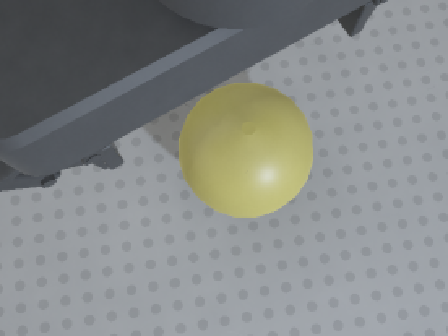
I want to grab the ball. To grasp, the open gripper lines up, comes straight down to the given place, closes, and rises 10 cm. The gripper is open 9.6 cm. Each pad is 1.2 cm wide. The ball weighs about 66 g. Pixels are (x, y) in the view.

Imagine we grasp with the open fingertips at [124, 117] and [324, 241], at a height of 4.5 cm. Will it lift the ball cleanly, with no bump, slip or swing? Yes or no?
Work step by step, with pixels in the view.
Way in: clear.
The fingers overlap it by 1.1 cm from their tips.
They meet a corner or a slope.
That's too steep for friction to hold.
Answer: No
